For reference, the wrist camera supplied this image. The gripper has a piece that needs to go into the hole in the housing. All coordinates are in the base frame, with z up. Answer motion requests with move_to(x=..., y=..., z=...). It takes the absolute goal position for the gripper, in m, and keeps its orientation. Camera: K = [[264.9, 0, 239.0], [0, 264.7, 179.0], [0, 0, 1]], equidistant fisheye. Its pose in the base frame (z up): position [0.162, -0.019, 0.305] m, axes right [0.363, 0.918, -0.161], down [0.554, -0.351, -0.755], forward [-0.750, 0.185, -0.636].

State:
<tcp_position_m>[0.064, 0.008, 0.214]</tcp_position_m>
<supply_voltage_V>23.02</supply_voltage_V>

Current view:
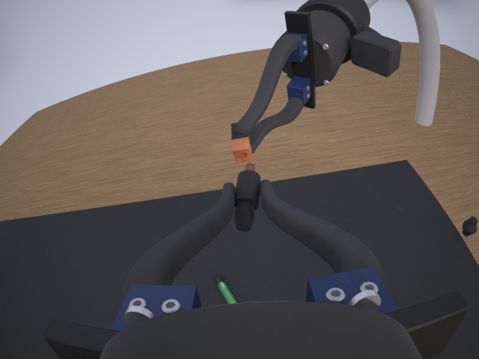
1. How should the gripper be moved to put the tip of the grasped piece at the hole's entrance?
move_to(x=0.053, y=0.008, z=0.214)
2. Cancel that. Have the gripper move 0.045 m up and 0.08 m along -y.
move_to(x=0.064, y=-0.072, z=0.259)
